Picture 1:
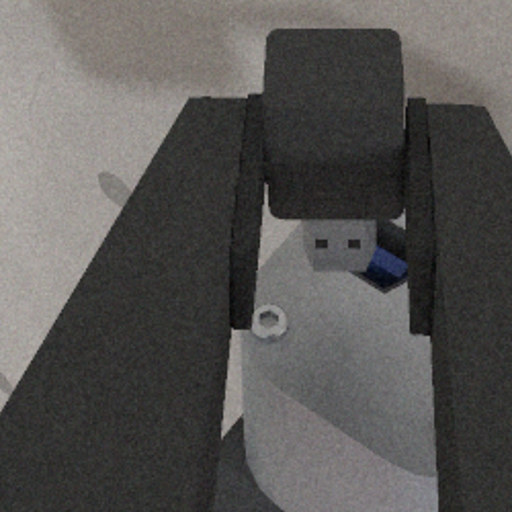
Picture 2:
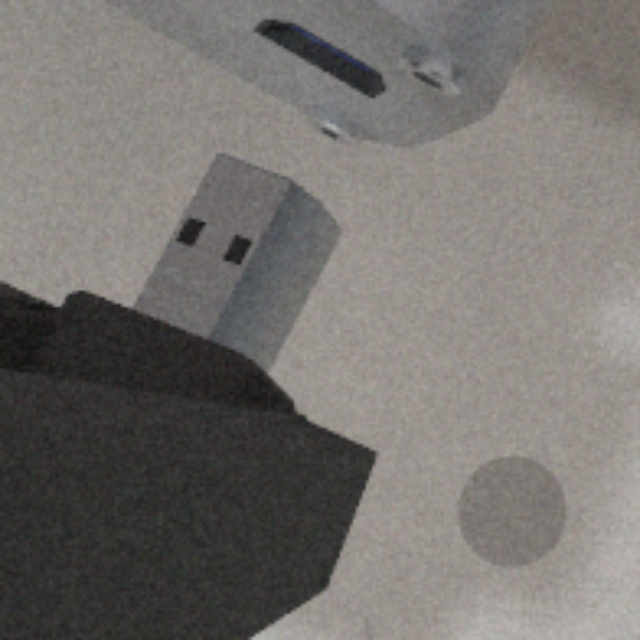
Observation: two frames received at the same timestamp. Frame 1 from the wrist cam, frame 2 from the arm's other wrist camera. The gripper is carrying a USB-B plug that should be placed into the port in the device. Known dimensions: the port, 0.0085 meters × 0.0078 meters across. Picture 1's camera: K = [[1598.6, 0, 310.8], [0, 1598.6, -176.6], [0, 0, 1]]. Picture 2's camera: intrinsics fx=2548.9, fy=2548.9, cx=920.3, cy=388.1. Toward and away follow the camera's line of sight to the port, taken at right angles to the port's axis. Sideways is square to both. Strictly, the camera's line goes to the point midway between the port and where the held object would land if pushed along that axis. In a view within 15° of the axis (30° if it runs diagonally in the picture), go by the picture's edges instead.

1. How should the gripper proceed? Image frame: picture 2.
Swing the USB-B plug's tail end 4.3 degrees away from the viewer, pivoting on its tip. Twist it 34.2 degrees clockwise, as seen from its tail end. Move the USB-B plug 1 mm to the left and 8 mm away from the viewer. Then push it straight in.
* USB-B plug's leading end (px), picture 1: (339, 243)
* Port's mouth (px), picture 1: (382, 253)
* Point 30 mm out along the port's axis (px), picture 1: (392, 84)
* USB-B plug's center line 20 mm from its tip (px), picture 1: (335, 135)
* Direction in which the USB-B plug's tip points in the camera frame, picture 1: [0.04, 0.73, 0.69]
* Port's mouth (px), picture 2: (324, 56)
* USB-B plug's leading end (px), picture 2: (274, 187)
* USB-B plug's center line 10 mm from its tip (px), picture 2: (203, 320)
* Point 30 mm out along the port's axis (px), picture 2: (114, 438)
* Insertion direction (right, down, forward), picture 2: [0.42, -0.88, 0.20]
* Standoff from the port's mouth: 11 mm
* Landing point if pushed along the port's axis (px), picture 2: (354, 42)
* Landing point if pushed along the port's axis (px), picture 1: (338, 301)

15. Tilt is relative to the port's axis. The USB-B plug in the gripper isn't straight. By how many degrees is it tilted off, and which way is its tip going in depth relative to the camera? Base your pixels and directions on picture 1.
3.7°, tip away from the camera

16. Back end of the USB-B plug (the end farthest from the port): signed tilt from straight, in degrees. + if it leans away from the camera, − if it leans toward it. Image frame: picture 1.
-3.7°

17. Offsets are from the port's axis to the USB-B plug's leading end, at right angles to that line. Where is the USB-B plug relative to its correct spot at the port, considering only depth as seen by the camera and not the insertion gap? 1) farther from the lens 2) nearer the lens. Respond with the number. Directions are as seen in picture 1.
2
